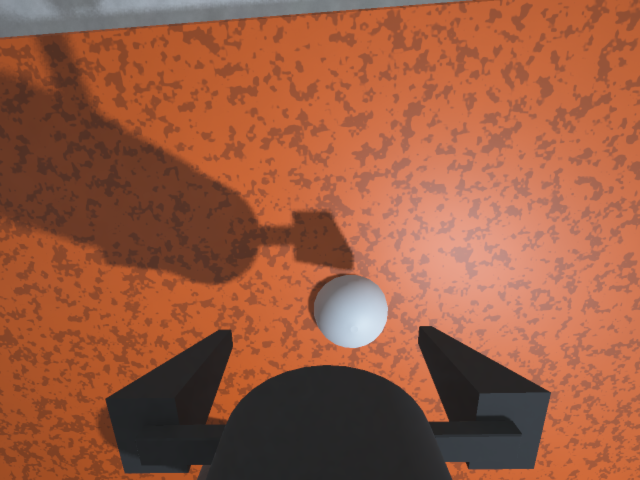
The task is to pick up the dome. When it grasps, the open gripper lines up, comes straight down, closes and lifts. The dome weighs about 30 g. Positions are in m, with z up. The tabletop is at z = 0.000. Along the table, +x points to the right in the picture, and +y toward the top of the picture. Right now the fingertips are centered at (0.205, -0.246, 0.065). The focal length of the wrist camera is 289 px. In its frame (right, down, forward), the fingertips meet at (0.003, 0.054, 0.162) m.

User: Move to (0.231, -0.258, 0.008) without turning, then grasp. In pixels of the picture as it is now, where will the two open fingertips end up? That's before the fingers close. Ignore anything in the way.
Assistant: (289, 308) and (426, 305)

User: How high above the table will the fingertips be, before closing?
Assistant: 0.008 m

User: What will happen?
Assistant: It's held firmly, and lifts cleanly.

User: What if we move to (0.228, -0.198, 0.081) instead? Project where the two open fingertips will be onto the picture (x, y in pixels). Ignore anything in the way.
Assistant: (263, 268) and (489, 264)

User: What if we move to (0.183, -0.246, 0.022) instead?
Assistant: (218, 302) and (366, 299)
